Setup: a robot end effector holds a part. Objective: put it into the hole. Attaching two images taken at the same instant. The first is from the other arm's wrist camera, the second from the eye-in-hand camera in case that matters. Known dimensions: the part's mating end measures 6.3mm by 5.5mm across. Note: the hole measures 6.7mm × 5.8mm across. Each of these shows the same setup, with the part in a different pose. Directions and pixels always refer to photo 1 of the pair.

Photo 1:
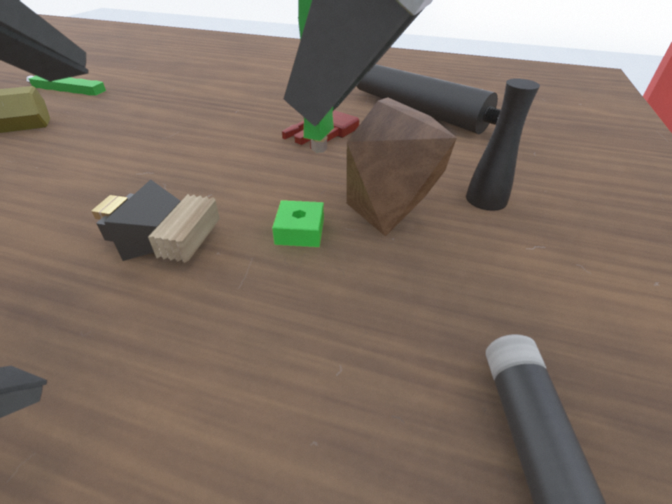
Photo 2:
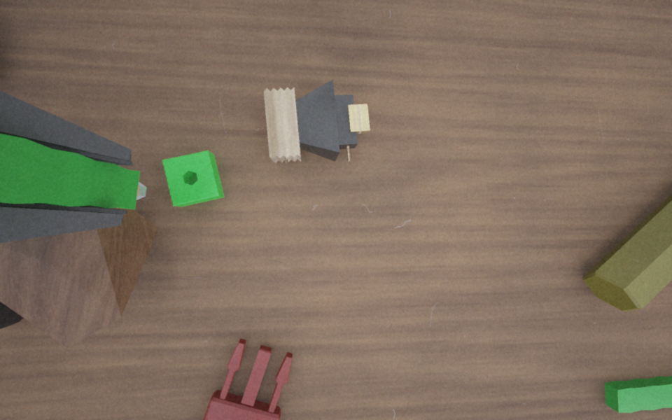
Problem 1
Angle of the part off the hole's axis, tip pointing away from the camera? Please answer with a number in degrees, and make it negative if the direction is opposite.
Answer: 0
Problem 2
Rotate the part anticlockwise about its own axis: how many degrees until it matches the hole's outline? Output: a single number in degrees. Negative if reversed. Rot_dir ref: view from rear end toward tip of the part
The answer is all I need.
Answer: +20
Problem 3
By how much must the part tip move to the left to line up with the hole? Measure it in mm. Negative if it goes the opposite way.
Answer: +9.6
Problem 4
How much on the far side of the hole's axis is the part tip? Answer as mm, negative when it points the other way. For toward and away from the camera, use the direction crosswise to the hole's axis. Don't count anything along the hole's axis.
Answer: +5.1
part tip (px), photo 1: (319, 149)
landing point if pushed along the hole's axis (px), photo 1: (320, 206)

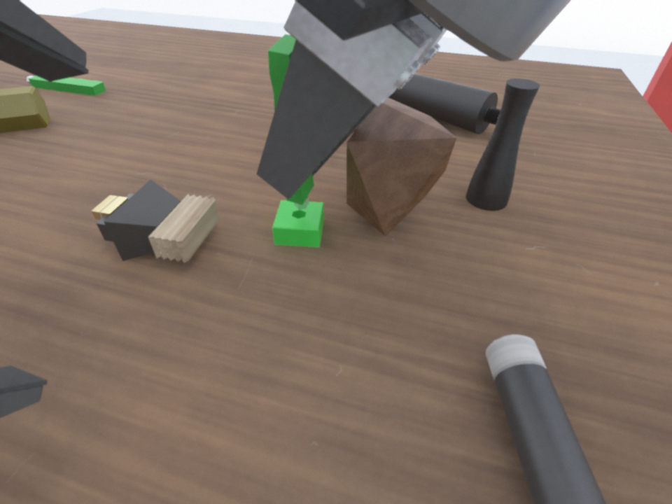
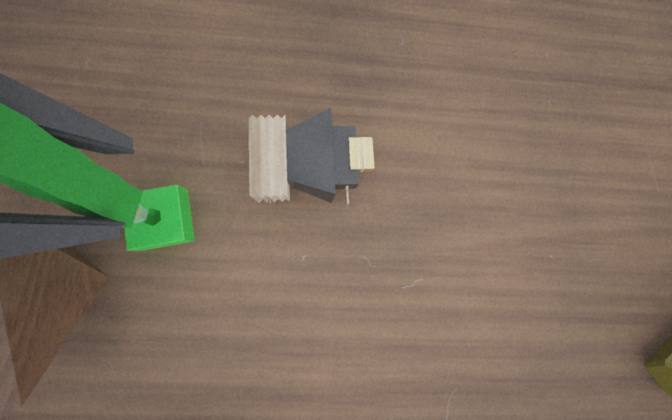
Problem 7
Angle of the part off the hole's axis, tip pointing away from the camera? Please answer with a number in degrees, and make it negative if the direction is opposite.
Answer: +11
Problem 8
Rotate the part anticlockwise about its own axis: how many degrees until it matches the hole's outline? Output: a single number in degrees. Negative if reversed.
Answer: +16
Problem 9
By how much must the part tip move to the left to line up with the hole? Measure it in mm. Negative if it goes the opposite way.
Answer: +1.3
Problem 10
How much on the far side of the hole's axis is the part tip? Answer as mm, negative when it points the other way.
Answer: -0.7
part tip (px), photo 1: (301, 204)
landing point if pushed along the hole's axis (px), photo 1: (302, 214)

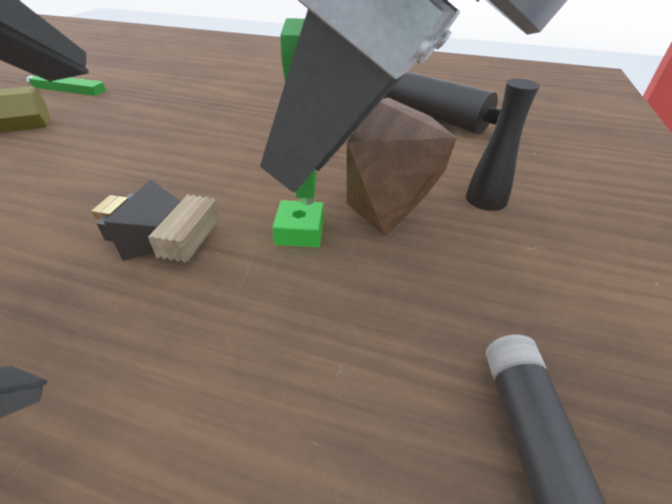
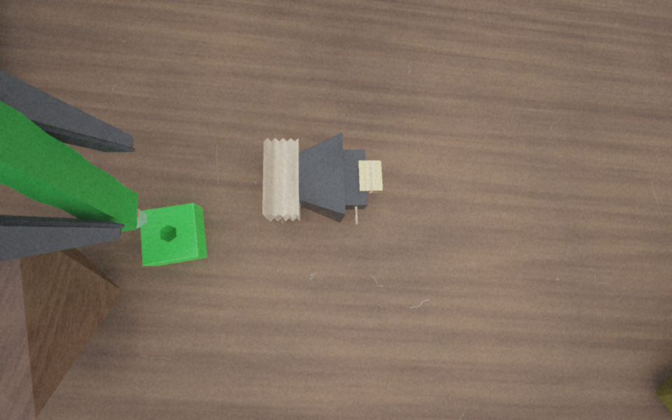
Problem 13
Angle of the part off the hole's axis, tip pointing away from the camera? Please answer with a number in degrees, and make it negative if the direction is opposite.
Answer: +10
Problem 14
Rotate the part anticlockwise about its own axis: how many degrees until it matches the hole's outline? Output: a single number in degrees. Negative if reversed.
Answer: -1
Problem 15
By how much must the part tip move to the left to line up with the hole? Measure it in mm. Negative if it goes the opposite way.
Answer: +3.9
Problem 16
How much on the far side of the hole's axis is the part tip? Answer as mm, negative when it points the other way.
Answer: -5.0
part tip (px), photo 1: (307, 200)
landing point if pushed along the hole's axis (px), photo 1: (308, 220)

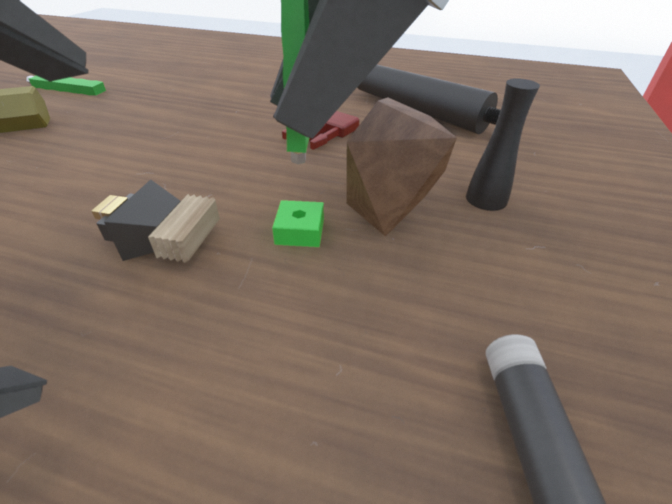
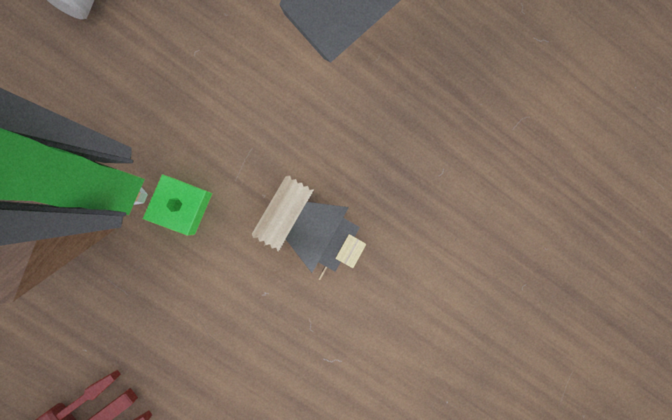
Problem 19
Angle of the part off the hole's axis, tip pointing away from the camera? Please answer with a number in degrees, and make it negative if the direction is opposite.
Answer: +3
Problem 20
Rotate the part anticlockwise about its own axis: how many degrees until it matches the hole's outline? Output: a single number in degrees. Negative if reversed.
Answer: -1
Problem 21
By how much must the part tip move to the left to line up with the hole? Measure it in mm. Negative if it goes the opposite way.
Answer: +1.2
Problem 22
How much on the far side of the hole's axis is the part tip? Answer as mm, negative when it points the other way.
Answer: -1.3
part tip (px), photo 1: (298, 160)
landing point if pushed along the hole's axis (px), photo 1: (301, 215)

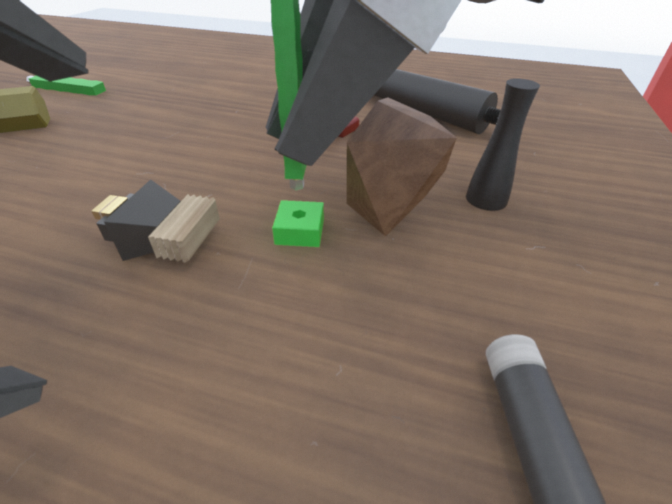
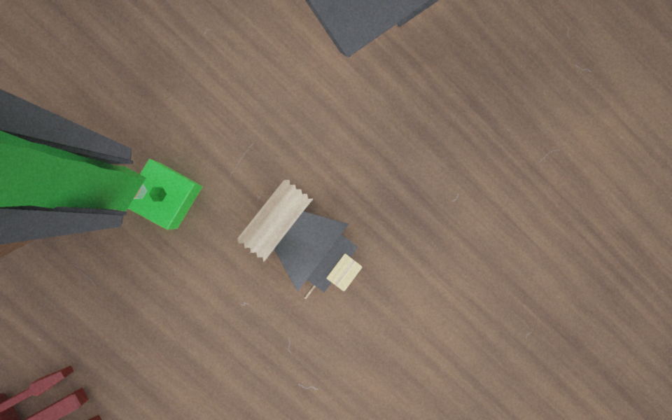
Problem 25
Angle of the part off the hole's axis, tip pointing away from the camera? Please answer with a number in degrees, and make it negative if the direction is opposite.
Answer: 0
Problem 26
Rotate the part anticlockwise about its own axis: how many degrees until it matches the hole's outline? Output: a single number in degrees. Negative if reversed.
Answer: 0
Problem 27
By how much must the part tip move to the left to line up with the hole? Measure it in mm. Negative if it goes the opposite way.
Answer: -0.1
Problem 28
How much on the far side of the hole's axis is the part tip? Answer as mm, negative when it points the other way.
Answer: +0.1
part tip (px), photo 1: (297, 186)
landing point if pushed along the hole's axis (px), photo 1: (298, 214)

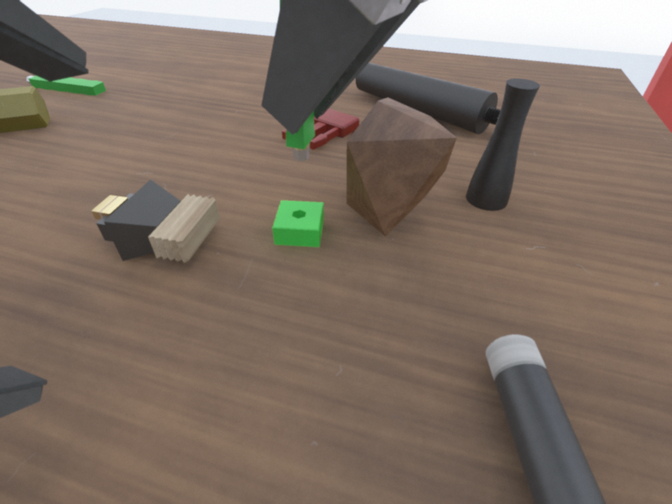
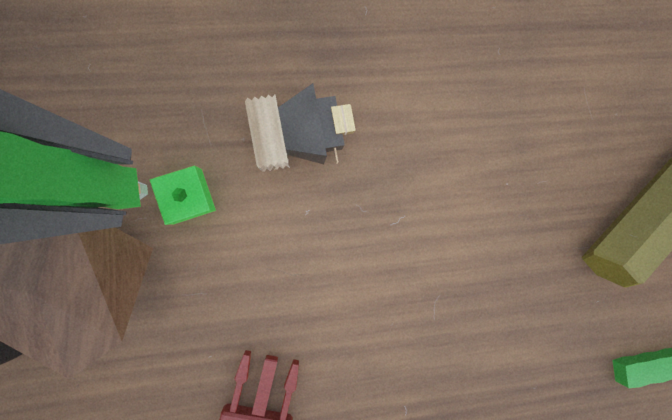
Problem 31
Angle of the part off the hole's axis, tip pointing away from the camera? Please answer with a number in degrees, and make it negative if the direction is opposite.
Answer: +1
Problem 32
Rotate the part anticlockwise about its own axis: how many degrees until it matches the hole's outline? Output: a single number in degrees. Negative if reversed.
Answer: +12
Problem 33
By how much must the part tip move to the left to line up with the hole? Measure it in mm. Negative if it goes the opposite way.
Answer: +2.2
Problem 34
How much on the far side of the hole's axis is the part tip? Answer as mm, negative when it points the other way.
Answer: -0.5
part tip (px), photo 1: (301, 157)
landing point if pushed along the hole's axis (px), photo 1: (304, 214)
